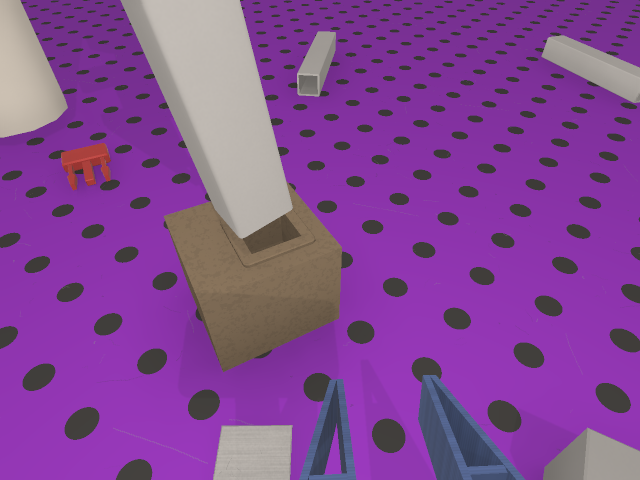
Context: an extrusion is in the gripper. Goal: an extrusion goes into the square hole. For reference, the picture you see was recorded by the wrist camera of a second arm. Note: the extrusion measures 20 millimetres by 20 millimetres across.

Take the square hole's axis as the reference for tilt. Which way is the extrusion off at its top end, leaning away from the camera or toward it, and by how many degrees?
Toward the camera, 3°
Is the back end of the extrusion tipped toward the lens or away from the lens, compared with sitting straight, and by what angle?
Toward the lens, 3°
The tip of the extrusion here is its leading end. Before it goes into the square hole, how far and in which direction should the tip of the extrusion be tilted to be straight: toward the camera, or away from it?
3° toward the camera
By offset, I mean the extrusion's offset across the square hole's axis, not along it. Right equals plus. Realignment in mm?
3.7 mm
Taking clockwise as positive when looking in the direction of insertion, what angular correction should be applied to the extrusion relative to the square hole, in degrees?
7°
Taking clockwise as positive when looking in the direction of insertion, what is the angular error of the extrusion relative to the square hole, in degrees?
-7°
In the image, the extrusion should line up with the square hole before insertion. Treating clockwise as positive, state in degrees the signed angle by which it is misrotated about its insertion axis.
-7°
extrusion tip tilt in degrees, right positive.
8
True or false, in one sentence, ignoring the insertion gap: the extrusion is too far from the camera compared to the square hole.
False, it is not too far from the camera.
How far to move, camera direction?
18.3 mm away from the camera.
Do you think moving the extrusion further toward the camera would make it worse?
Yes
